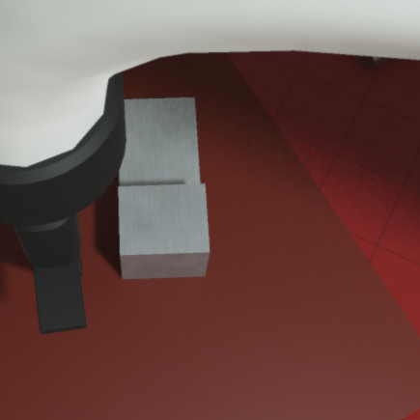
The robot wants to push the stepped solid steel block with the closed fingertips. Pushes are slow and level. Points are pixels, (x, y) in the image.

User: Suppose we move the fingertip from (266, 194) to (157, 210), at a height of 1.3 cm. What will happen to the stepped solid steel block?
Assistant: It slides along with almost no turn.
